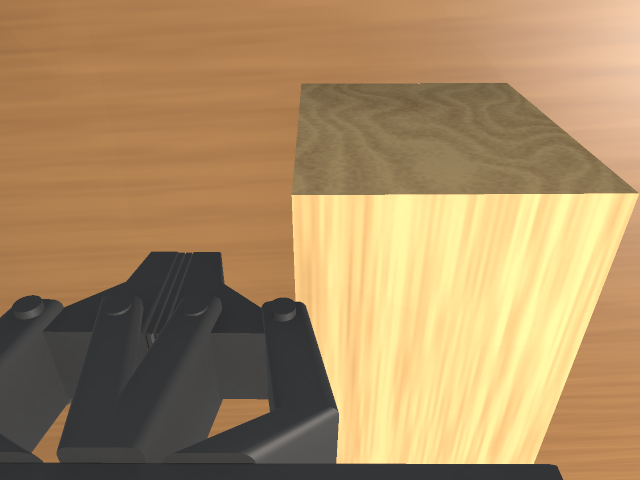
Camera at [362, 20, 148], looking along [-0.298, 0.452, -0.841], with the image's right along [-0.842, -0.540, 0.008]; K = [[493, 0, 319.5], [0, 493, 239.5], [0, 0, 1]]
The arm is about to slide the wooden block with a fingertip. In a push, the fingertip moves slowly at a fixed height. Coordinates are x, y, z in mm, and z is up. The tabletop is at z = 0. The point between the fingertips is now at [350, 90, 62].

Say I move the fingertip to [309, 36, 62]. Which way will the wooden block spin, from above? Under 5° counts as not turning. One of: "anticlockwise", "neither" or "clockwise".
clockwise

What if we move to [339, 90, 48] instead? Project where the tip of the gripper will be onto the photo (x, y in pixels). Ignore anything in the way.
[243, 267]

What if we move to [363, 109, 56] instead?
[110, 295]

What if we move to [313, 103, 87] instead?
[300, 469]

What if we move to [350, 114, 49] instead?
[162, 315]

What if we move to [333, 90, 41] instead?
[265, 257]

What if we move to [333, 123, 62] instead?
[195, 395]

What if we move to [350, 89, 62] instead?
[192, 279]
